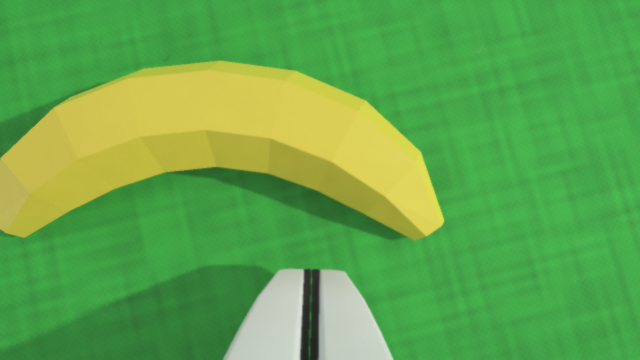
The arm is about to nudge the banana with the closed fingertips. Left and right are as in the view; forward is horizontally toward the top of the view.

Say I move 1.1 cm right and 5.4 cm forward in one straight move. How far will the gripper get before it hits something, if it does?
About 2.2 cm
